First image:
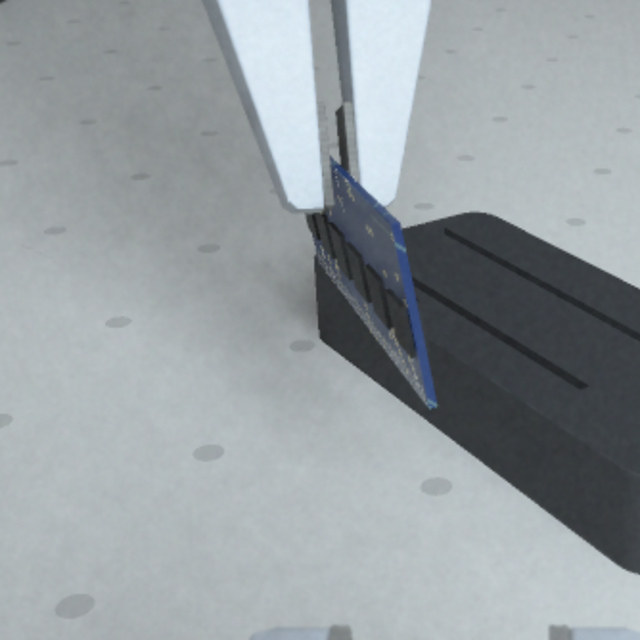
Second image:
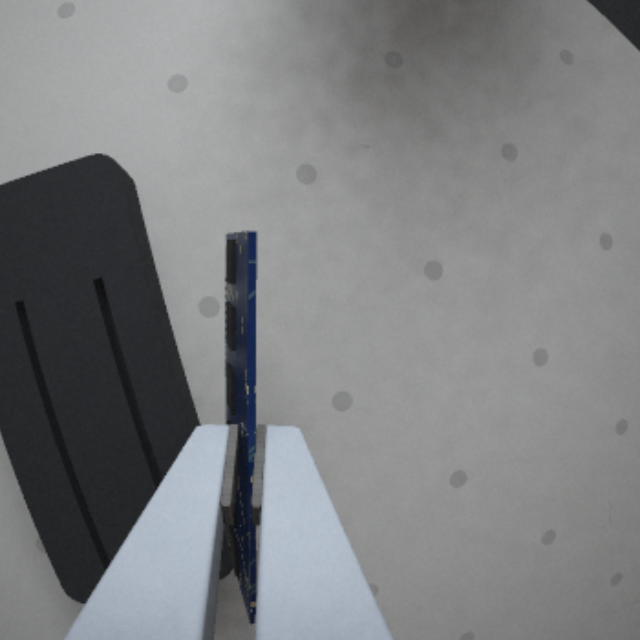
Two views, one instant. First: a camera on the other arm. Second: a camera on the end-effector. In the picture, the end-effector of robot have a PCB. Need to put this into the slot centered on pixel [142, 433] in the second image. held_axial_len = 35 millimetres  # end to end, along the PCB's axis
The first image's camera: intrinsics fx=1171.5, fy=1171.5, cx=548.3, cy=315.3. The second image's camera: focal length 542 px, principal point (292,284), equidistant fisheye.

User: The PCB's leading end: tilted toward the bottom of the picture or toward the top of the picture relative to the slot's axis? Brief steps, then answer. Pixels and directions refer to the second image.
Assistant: Leading end at (228,402)
30 mm back along its center line: (247,445)
If it were straight, that would be at (225,435)
The difference has a component of 11.4 px toward the bottom of the picture
At about 4.8 px/mm, that's 11.4 / 4.8 = 2.4 mm
Its back end leans asin(2.4 / 30) = 5° that way, so its leading end points toward the top of the picture
Answer: up
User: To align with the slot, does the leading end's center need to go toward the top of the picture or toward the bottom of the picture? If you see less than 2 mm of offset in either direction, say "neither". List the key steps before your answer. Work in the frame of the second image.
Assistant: Leading end at (228,402), slot at (142,433)
Gap along the axis ≈ 5.4 mm
Pushed straight in, it lands at (229,398)
Its miss has a component of 35.9 px toward the top of the picture
Scale that way ≈ 3.67 px/mm
Offset = 35.9 / 3.67 = 9.8 mm
Answer: down
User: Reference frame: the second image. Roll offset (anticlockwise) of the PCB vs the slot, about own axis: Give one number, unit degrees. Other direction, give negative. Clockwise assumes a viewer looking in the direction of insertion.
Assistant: -15
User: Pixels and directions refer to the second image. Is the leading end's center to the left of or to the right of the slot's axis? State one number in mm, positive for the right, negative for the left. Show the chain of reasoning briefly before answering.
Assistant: Leading end at (228,402), slot at (142,433)
Gap along the axis ≈ 5.4 mm
Pushed straight in, it lands at (229,398)
Its miss has a component of 88.2 px to the right
Scale that way ≈ 3.77 px/mm
Offset = 88.2 / 3.77 = 23.4 mm
Answer: 23.4
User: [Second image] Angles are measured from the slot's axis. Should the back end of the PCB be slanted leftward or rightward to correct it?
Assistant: It should be slanted leftward.
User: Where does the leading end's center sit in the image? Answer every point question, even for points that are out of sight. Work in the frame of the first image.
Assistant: (369,324)
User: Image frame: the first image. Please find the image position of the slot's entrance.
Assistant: (460,310)
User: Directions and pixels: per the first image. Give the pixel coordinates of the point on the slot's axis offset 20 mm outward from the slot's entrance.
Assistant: (459,227)
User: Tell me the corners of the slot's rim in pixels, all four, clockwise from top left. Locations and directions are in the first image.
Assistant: (359,251), (368,249), (586,383), (576,387)
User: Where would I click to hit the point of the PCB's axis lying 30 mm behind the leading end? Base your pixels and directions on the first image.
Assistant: (338,187)
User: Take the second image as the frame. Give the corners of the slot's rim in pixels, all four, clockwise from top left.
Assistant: (94,283), (103,281), (194,565), (185,566)
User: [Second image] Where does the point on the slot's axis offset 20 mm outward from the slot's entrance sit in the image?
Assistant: (127,456)
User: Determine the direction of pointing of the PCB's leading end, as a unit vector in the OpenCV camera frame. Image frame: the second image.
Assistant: [-0.24, -0.08, 0.97]
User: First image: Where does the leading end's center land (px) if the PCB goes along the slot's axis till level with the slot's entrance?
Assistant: (370,347)
